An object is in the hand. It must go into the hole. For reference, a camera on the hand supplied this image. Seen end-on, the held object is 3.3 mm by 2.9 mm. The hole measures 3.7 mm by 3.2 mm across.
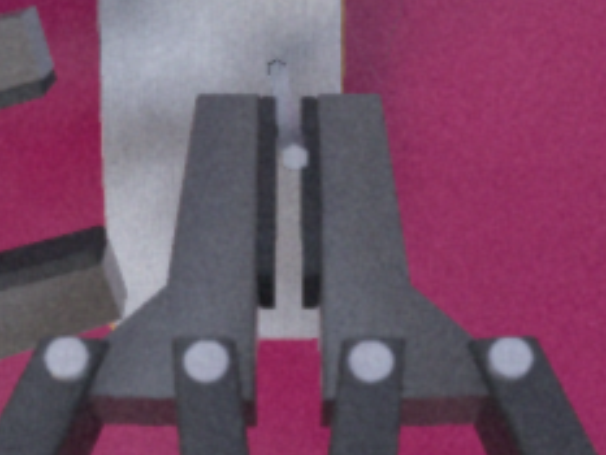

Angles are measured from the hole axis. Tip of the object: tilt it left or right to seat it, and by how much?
Right by 2°
